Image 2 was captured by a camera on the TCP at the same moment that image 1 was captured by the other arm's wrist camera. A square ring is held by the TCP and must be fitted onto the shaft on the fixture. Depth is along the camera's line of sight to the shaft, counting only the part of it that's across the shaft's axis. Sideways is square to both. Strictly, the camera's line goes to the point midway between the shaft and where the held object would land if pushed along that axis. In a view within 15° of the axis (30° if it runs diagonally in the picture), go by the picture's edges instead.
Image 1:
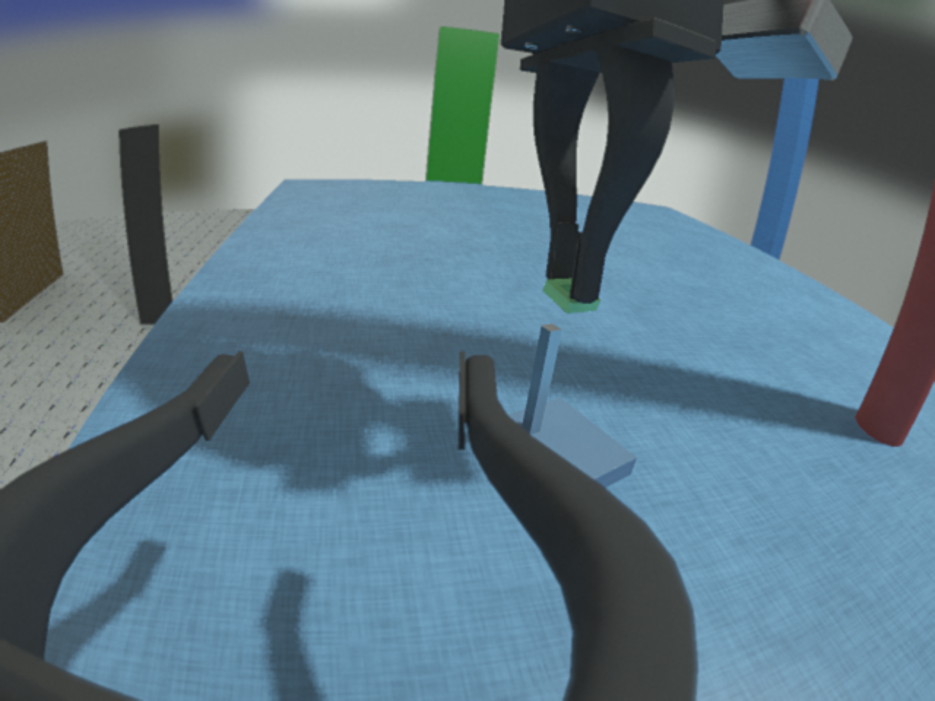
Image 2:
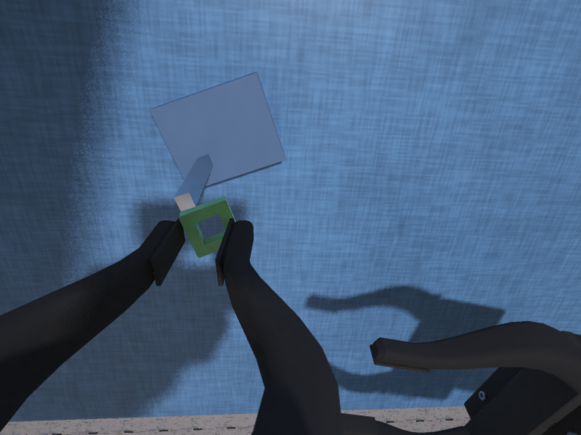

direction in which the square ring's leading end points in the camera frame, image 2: [-0.24, -0.35, 0.91]
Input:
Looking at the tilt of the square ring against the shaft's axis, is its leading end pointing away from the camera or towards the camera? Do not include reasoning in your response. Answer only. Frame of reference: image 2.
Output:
away
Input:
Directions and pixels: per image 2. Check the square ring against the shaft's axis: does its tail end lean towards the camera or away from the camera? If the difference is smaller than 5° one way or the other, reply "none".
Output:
towards
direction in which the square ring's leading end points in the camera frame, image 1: [-0.23, 0.79, 0.57]
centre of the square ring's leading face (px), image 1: (569, 300)
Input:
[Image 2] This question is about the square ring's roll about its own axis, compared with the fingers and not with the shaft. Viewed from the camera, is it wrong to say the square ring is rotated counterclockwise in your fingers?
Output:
No
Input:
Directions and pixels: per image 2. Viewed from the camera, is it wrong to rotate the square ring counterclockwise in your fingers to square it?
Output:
Yes
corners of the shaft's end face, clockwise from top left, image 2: (173, 197), (188, 192), (195, 206), (181, 211)
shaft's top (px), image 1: (551, 327)
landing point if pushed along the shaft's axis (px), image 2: (217, 203)
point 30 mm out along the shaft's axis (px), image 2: (164, 241)
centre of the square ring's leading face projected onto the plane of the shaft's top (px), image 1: (561, 341)
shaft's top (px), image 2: (184, 202)
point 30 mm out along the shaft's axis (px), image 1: (564, 258)
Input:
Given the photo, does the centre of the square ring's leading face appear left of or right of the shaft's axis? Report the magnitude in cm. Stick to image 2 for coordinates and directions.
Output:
right, 1.16 cm
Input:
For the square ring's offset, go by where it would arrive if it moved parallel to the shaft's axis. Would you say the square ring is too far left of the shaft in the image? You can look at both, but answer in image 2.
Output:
No
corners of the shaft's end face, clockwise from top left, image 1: (541, 325), (552, 323), (561, 329), (550, 331)
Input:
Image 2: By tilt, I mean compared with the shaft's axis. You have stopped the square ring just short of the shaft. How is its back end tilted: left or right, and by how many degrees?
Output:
Right, 6°
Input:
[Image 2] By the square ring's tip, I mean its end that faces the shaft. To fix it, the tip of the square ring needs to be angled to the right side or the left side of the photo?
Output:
It needs to be angled to the right side.
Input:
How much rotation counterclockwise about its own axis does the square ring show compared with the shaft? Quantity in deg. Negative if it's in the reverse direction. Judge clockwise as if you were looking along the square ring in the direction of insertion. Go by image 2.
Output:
-1
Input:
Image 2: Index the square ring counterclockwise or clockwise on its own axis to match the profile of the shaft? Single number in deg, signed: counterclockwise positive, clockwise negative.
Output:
1
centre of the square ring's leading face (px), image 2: (211, 224)
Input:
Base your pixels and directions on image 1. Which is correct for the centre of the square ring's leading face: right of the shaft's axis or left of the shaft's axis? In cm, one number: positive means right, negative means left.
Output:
0.50
